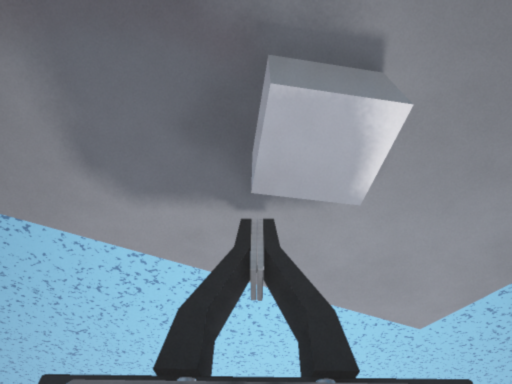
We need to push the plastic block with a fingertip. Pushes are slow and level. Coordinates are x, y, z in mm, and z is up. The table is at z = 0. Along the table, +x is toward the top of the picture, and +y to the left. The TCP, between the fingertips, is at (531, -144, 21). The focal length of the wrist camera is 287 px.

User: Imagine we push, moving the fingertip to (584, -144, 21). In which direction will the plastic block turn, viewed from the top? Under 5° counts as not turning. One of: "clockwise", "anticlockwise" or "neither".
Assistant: clockwise
